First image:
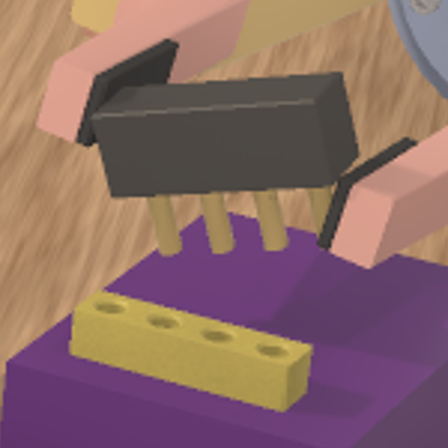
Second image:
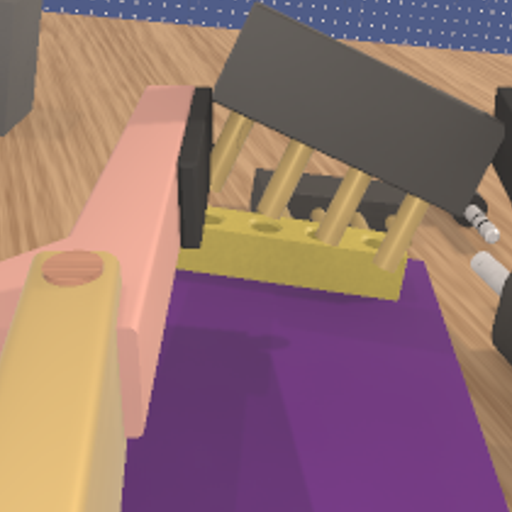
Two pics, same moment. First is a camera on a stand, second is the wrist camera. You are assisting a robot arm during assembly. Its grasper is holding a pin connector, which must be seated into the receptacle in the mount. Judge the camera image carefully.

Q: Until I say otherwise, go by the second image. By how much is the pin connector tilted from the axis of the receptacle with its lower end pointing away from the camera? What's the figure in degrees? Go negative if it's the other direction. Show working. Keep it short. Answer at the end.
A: If it were straight, the pin connector would be seen about 67° from end-on
It's seen about 78° from end-on
Its top leans 78 - 67 = 11° away from the camera, so its lower end points towards the camera
=> -11
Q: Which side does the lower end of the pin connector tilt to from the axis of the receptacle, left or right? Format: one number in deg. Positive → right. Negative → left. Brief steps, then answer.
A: Lower end at (297, 227)
20 mm back along its center line: (370, 81)
If it were straight, that would be at (325, 71)
The difference has a component of 46.0 px right
At about 8.43 px/mm, that's 46.0 / 8.43 = 5.5 mm
Its top leans asin(5.5 / 20) = 16° that way, so its lower end points left
=> -16
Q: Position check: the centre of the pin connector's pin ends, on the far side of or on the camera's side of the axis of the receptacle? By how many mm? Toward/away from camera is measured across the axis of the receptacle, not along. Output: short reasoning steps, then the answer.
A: The second image: lower end at (297, 227), receptacle at (293, 229)
The first image: lower end at (250, 247), receptacle at (192, 327)
Let g be the gap along the axis, d the offset away from the second image's camera, and s the offset to the right in the second image
s ≈ 0.5 mm
In the second image it looks 0.4 mm out along the axis: 0.92 g + 0.39 d = 0.4
In the first image it looks 11.4 mm out along the axis: 0.91 g - 0.36 d + 0.19 s = 11.4
Solving: g = 6.6 mm, d = -14.6 mm
=> 14.6 mm to the camera's side
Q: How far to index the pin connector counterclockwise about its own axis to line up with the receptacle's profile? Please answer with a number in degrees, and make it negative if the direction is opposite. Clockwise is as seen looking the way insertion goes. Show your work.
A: Across its lower end, its midline runs from (198, 182) to (393, 271)
Matched to the receptacle, that would run from (198, 182) to (393, 271)
So it's rolled about 0°
=> 0
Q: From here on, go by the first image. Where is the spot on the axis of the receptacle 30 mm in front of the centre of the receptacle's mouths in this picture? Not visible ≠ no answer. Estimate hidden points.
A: (218, 115)
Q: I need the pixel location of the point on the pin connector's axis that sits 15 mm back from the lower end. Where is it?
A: (226, 146)
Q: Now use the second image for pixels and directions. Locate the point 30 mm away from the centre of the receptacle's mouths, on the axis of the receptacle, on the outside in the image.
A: (331, 20)
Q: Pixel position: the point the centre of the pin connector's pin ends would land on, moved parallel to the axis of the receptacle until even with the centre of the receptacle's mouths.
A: (288, 275)
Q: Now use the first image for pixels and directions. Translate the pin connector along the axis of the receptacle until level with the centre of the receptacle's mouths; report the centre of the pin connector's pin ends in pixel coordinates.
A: (244, 292)
